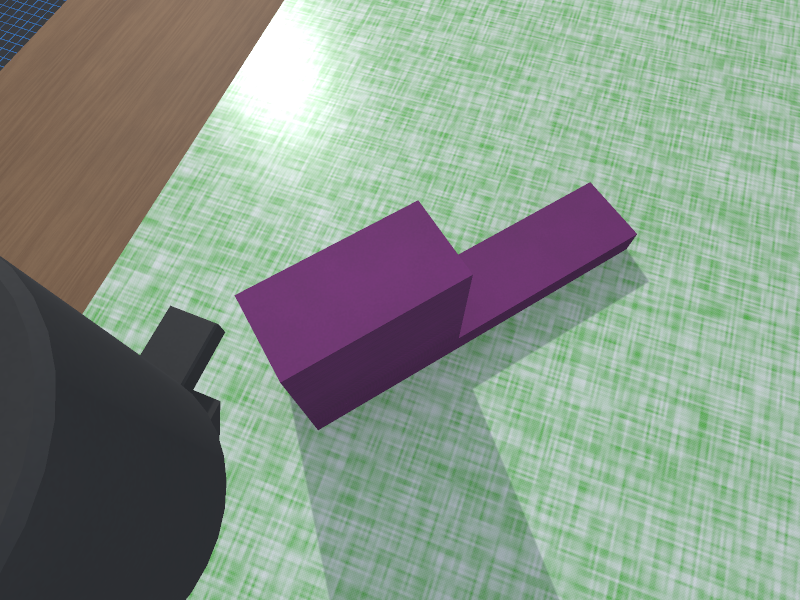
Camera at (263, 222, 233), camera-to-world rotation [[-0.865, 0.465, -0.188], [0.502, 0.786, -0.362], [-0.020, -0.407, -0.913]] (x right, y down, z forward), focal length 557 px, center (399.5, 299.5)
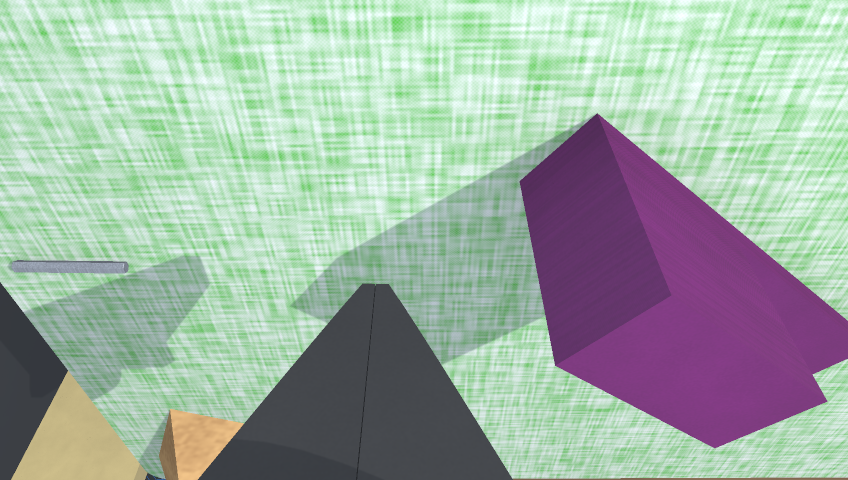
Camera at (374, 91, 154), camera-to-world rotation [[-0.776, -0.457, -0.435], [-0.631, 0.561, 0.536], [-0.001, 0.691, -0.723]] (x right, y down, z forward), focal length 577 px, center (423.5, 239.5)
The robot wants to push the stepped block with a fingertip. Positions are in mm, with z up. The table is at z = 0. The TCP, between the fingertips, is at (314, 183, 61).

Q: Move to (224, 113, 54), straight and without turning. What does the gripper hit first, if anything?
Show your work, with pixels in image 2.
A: Path of the gripper's tip: (377, 301) to (820, 288)
Height above the table: 61 mm to 54 mm
After 36 mm, a finger hits the stepped block at (560, 363).
Answer: The stepped block
